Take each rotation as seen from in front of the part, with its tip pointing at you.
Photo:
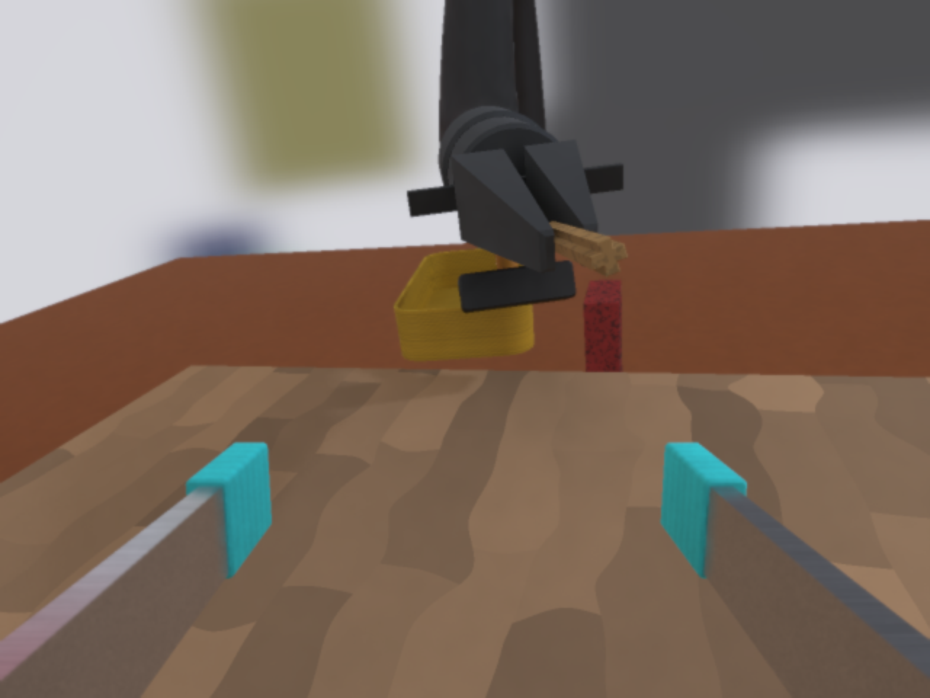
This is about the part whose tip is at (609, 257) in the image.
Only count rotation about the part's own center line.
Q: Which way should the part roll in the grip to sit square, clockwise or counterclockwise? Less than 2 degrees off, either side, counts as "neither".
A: Clockwise

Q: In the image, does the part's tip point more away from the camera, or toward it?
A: Toward
